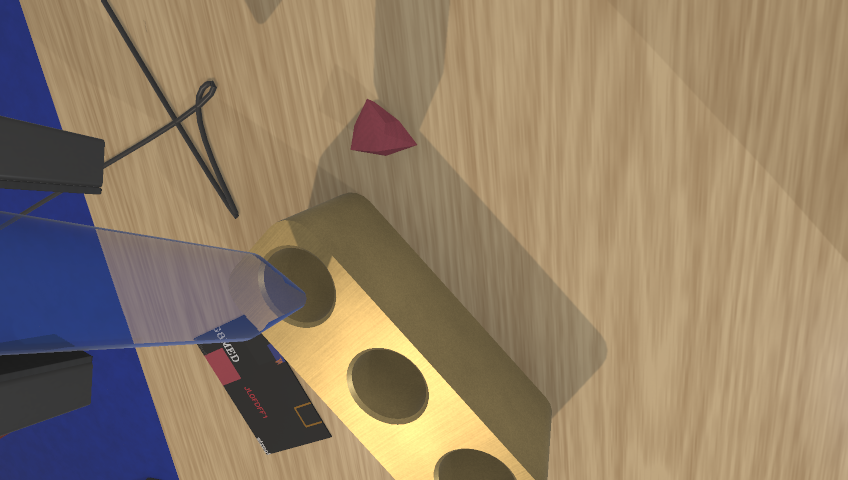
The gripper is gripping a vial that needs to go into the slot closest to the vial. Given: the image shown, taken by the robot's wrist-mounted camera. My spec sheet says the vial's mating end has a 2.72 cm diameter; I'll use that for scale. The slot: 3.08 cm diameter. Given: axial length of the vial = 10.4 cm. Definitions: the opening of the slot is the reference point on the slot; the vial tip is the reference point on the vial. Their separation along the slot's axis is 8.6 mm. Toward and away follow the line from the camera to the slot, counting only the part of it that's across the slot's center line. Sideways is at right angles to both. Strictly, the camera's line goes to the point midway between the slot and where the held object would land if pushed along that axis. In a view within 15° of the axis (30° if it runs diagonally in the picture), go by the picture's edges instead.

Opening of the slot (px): [296, 287]
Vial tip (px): [298, 299]
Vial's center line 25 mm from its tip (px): [241, 296]
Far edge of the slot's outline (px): [271, 305]
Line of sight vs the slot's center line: 41 degrees
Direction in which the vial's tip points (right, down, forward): [0.44, 0.16, 0.88]
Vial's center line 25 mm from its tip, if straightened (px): [252, 333]
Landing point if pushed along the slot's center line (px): [311, 289]

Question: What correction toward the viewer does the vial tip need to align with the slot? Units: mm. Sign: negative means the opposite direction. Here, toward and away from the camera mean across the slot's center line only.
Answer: -5

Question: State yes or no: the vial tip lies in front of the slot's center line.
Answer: Yes

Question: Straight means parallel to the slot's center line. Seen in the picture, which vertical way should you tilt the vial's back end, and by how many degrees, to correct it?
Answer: Down, 27°

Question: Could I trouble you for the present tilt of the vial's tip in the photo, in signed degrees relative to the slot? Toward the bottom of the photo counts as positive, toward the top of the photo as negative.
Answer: +27°
